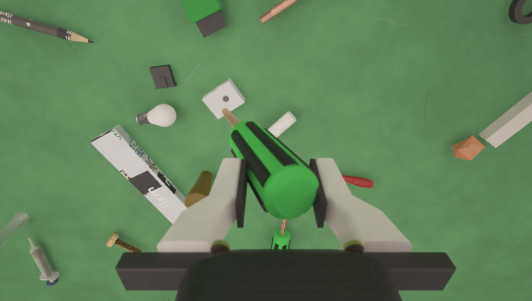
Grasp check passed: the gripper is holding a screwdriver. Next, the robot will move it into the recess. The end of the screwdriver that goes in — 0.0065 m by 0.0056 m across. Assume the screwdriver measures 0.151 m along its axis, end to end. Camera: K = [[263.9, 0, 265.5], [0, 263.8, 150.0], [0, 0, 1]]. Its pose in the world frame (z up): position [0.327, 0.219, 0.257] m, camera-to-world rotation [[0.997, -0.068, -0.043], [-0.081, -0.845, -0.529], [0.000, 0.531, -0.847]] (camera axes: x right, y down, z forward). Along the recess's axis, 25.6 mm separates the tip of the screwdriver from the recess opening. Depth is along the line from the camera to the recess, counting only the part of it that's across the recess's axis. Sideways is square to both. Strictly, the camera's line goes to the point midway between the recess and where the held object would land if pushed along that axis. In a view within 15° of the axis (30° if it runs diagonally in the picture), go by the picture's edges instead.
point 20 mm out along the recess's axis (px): x=222, y=107
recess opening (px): x=225, y=98
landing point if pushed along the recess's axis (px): x=228, y=100

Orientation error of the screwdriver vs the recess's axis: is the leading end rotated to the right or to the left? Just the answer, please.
left

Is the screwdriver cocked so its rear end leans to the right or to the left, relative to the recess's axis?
right

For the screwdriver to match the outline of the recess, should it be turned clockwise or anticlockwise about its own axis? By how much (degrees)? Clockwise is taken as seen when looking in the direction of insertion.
Can't tell exactly from this view: somewhere between 0° and 37° anticlockwise. I'd look again from closer, or from another side.
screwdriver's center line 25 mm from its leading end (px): x=230, y=117

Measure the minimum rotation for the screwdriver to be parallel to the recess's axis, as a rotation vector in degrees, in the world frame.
[9, -19, 0]

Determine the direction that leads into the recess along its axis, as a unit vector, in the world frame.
[0.00, 0.00, -1.00]

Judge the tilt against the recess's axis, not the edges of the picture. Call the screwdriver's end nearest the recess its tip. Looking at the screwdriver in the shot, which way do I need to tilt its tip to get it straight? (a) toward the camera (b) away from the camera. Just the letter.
a

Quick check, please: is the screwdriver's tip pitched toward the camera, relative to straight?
No

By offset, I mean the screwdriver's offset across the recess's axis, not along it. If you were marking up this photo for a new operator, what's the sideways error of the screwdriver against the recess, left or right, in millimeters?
Right, 3.0 mm

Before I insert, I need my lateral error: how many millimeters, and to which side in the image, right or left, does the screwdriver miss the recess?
3.0 mm, right
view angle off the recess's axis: 23°
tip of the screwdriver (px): x=225, y=111

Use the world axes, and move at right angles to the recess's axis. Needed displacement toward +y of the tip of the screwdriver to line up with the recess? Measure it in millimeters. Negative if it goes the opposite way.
+1.7
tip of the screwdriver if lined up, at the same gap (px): x=222, y=109

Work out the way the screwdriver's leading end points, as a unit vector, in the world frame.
[-0.32, -0.16, -0.93]
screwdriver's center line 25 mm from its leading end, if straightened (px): x=221, y=124

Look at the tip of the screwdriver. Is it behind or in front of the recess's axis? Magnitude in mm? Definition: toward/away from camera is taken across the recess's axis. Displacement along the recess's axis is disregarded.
0.4 mm behind
